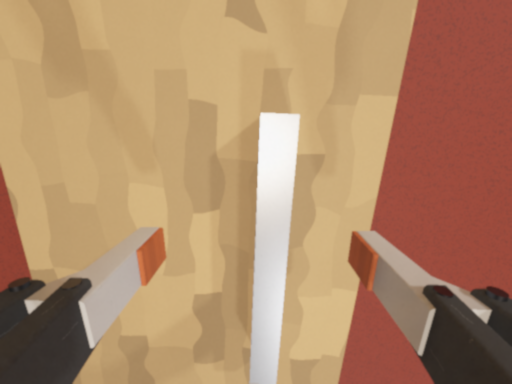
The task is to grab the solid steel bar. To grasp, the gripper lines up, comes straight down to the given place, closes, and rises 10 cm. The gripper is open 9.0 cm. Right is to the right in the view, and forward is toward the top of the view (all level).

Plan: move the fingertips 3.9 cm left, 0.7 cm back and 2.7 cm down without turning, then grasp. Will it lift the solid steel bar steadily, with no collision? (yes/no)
no

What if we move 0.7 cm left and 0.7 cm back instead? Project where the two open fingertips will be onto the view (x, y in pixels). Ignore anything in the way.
[153, 254] and [334, 257]

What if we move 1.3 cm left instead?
[139, 242] and [322, 246]

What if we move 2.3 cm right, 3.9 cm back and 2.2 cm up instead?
[206, 347] and [411, 352]
